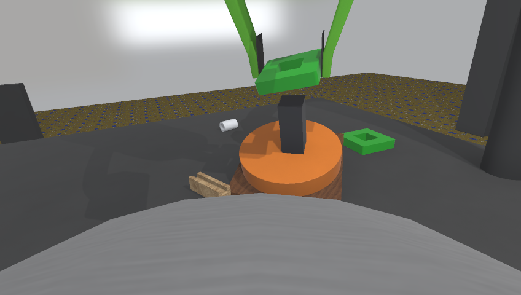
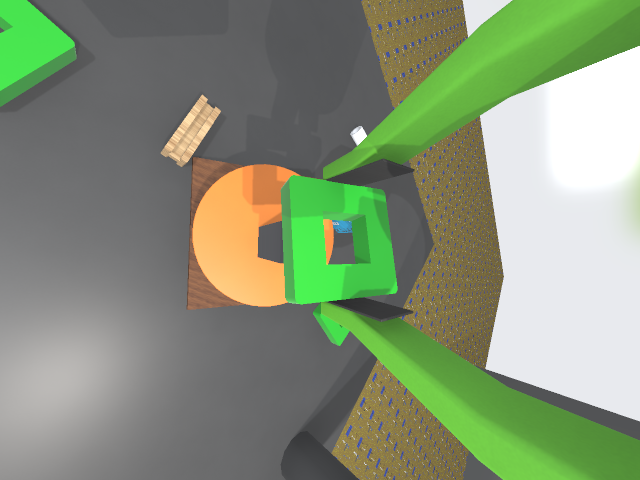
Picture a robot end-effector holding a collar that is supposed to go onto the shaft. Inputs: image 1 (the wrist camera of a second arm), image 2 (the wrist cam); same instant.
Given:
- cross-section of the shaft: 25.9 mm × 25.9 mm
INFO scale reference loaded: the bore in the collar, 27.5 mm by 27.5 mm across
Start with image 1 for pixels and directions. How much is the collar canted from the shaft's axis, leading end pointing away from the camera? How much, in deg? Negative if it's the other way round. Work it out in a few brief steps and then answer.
If it were straight, the collar would be seen about 66° from end-on
It's seen about 69° from end-on
Its rear end leans 69 - 66 = 3° away from the camera, so its leading end points towards the camera
So: -3
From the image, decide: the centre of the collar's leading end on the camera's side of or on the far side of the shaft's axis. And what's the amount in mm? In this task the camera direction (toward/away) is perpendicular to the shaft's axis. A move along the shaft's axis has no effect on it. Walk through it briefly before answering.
Image 1: leading end at (292, 77), shaft at (291, 100)
Image 2: leading end at (334, 242), shaft at (300, 242)
Let g be the gap along the axis, d the offset away from image 1's camera, and s the offset to the right in image 1
s ≈ 2.1 mm
In image 1 it looks 24.4 mm out along the axis: 0.88 g + 0.48 d = 24.4
In image 2 it looks 19.5 mm out along the axis: 0.38 g + 0.91 d + 0.16 s = 19.5
Solving: g = 21.0 mm, d = 12.3 mm
So: far side, 12.3 mm
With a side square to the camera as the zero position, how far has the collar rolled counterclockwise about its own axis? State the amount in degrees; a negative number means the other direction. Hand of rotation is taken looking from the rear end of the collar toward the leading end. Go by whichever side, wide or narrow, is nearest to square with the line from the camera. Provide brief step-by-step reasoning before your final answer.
Across its leading end, its midline runs from (265, 82) to (321, 71)
Square to the camera, that would run from (264, 85) to (321, 68)
So it's rolled about 15° clockwise
So: -15
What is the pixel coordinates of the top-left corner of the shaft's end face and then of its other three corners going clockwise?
(282, 94), (305, 95), (301, 107), (277, 106)
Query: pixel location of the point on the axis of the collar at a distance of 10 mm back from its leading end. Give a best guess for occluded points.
(290, 68)
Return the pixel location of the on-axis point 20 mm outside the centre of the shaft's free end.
(290, 83)
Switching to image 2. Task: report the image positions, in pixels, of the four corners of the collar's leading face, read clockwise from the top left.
(280, 185), (370, 197), (381, 293), (285, 303)
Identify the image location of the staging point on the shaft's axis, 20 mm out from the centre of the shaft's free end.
(313, 242)
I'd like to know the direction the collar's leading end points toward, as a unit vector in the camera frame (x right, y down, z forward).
[-0.46, 0.20, 0.87]
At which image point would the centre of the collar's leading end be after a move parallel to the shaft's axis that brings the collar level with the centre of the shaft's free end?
(317, 242)
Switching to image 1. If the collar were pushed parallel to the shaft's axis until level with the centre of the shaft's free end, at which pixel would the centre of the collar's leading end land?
(293, 95)
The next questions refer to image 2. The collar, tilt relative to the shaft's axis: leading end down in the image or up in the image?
down
